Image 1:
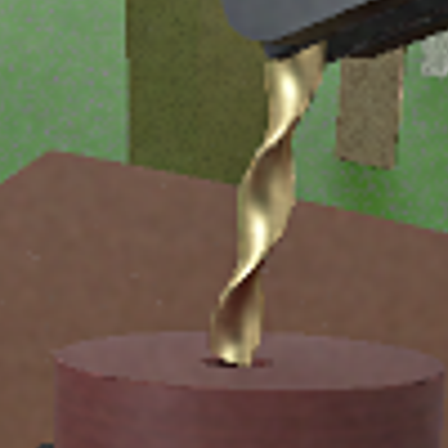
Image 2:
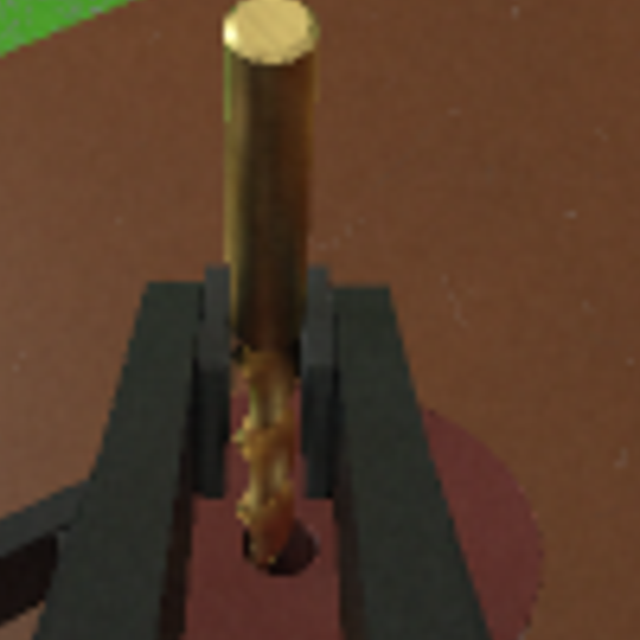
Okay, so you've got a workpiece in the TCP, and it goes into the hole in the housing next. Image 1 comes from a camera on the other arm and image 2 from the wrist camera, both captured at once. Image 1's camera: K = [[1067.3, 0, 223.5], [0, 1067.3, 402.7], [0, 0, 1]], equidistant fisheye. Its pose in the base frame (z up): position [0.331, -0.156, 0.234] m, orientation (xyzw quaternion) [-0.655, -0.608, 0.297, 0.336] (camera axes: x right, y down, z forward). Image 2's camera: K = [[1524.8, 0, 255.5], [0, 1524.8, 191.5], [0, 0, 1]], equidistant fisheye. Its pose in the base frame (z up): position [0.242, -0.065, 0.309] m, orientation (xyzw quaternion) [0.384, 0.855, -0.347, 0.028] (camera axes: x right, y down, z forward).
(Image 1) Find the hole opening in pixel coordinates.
(236, 361)
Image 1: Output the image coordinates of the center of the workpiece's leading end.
(229, 355)
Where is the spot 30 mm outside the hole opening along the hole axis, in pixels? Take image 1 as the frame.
(243, 99)
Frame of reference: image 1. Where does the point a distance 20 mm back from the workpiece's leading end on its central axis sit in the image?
(268, 185)
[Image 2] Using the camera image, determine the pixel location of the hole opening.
(280, 545)
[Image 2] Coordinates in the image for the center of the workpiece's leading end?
(264, 541)
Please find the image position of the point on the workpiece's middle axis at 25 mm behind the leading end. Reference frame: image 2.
(265, 431)
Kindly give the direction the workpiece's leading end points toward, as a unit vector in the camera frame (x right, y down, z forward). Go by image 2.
[0.00, 0.60, 0.80]
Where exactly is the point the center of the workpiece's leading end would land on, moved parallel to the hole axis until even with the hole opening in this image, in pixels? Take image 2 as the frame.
(263, 546)
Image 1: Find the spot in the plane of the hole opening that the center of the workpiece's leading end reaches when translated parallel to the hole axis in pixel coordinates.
(229, 363)
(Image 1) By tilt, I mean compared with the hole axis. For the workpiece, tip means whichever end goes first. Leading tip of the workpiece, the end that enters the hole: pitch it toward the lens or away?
Toward the lens
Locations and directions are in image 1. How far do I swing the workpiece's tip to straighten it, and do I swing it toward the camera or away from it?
11°, toward the camera
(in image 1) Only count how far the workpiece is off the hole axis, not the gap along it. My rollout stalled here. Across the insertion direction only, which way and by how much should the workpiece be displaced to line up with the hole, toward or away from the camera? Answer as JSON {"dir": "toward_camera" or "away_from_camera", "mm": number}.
{"dir": "away_from_camera", "mm": 1.6}
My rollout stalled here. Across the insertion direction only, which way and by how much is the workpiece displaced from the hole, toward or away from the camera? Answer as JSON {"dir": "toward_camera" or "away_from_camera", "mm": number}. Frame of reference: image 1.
{"dir": "toward_camera", "mm": 1.6}
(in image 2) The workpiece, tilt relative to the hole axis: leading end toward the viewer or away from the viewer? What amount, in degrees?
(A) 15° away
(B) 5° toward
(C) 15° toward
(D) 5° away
A
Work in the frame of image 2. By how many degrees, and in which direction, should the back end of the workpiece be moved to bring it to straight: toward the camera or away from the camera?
15°, away from the camera
